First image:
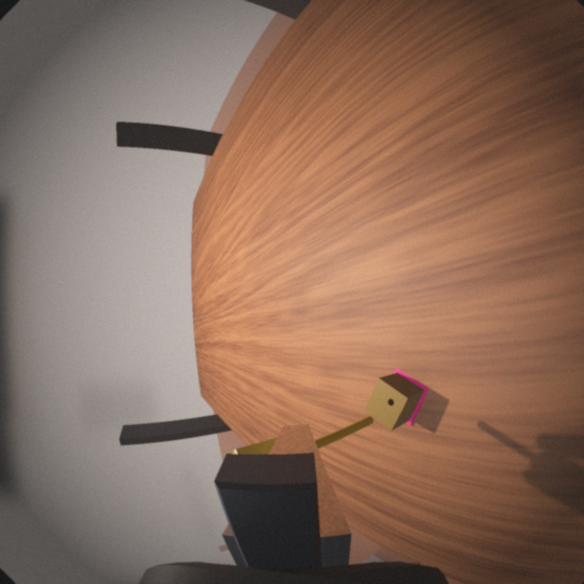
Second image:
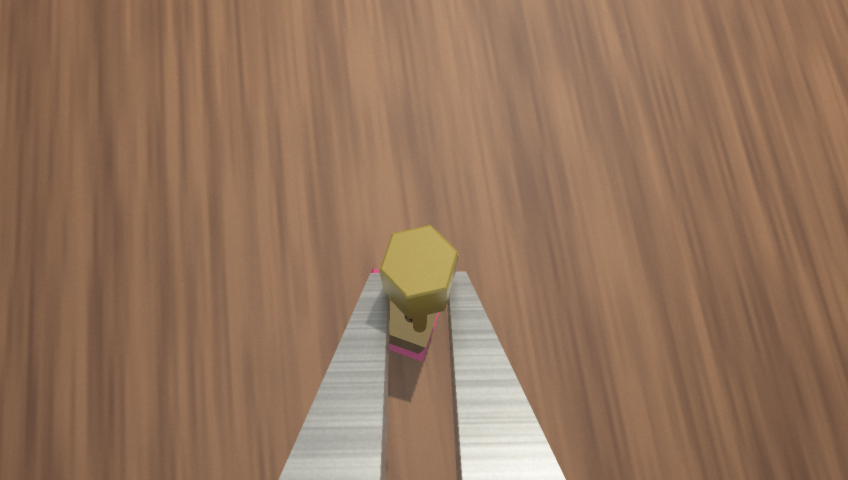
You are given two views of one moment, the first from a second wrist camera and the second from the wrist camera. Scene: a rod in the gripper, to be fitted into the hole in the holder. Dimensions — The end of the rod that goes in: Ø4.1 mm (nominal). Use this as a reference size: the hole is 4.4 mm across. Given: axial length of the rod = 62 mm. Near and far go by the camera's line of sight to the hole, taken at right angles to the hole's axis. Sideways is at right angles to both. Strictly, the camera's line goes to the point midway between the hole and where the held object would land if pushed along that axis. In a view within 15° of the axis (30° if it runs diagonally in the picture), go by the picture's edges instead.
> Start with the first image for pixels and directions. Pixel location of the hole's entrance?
[390, 402]
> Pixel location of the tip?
[371, 419]
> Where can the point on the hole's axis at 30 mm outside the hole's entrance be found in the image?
[353, 416]
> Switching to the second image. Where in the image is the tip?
[419, 326]
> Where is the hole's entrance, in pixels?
[411, 316]
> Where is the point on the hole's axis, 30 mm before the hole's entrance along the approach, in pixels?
[422, 300]
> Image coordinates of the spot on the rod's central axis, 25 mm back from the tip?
[419, 305]
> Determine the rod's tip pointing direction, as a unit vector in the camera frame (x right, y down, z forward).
[0.00, 0.34, 0.94]
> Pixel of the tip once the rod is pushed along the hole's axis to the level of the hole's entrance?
[410, 337]
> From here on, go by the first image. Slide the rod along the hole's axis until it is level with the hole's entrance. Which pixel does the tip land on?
[401, 405]
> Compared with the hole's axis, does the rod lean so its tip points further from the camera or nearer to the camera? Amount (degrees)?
8° nearer
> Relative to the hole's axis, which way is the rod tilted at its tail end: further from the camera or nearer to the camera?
Further
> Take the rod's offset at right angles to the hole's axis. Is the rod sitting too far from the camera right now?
No
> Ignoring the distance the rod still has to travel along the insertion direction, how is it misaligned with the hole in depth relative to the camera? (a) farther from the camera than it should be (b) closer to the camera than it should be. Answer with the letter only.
b
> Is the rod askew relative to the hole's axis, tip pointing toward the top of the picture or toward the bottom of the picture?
Up
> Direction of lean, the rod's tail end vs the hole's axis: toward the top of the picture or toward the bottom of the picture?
Down
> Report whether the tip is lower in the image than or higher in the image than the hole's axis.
Lower
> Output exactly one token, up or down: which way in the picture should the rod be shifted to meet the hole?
up
